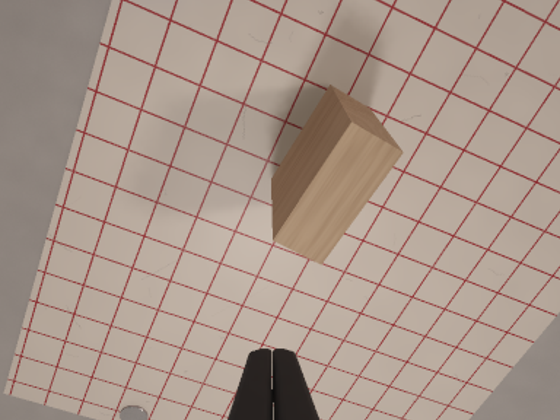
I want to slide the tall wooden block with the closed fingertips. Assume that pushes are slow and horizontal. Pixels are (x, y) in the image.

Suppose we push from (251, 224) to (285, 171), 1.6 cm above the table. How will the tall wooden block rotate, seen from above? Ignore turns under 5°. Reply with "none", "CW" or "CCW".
CW
